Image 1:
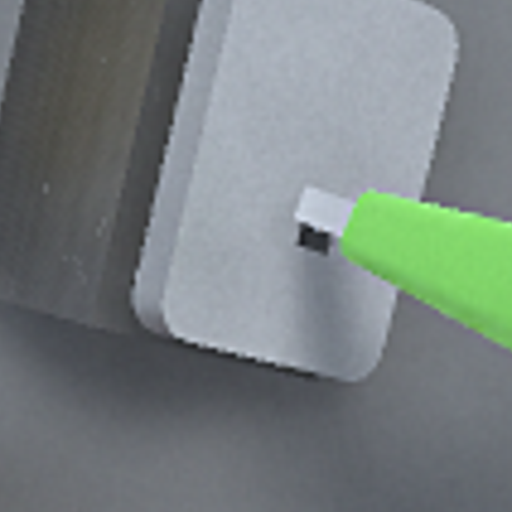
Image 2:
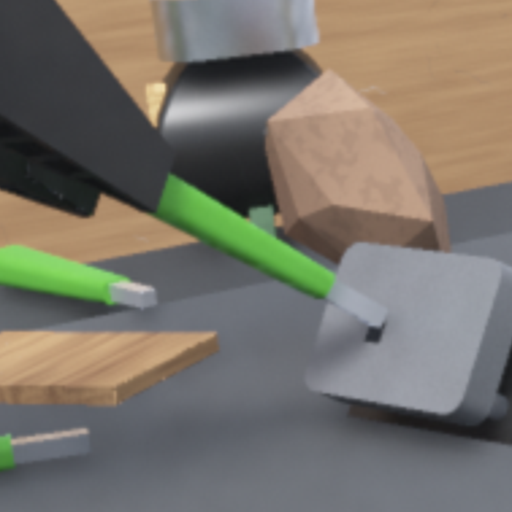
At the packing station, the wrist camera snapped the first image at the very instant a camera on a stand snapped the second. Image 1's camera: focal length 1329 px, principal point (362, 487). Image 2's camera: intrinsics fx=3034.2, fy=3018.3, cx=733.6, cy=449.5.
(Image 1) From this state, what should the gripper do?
Swing the held part's back end 7° up in the image and 7° farther from the camera, pivoting on its tip. Twist it 5° counterclockwise, as seen from its back end. Move the held part 2.6 mm down in the image and 2.0 mm farther from the camera. Then slide it straight in.
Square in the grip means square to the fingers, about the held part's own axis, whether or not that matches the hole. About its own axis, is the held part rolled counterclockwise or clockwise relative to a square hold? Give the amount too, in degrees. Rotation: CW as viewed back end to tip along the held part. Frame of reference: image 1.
Hard to tell from this view: probably between 38° clockwise and 5° clockwise. I'd look again from closer, or from another side.
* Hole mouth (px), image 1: (316, 231)
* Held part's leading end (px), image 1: (313, 207)
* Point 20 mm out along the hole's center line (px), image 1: (418, 242)
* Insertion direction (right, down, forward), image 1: [-0.57, -0.21, 0.80]
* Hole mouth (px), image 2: (375, 331)
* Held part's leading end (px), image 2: (379, 317)
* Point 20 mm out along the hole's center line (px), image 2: (300, 298)
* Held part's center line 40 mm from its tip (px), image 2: (214, 225)
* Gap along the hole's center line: 2.0 mm
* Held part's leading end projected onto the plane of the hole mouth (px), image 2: (386, 321)
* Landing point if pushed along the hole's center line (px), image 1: (304, 207)
